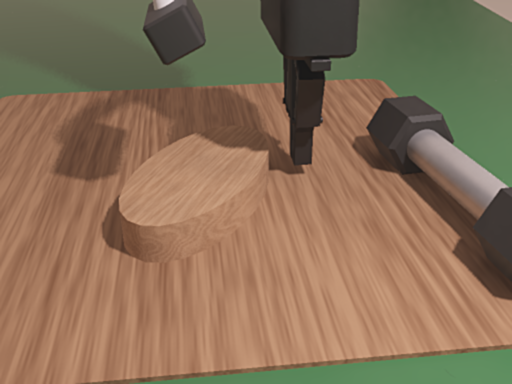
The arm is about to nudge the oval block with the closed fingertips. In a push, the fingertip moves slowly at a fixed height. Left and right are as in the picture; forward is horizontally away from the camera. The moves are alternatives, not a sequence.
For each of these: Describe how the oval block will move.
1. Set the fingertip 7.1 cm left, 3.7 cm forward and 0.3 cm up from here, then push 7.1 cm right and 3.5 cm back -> It slides, and turns clockwise by about 40° (seen from above).
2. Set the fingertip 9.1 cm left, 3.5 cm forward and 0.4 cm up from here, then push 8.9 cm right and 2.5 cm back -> It slides, and turns clockwise by about 35° (seen from above).
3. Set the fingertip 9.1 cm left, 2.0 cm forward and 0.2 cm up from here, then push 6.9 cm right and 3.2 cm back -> It slides, and turns clockwise by about 45° (seen from above).
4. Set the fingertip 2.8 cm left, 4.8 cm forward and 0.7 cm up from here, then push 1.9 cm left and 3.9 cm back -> It slides along with almost no turn.
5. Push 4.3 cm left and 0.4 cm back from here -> It slides, and turns counterclockwise by about 10° (seen from above).
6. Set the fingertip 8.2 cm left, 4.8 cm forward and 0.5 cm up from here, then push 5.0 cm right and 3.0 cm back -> It slides, and turns clockwise by about 25° (seen from above).
